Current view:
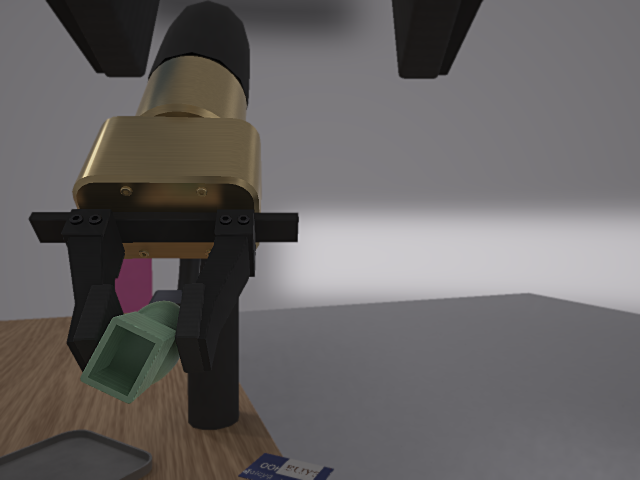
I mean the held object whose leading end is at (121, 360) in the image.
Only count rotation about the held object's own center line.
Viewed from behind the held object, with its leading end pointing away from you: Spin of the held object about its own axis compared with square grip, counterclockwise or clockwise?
counterclockwise
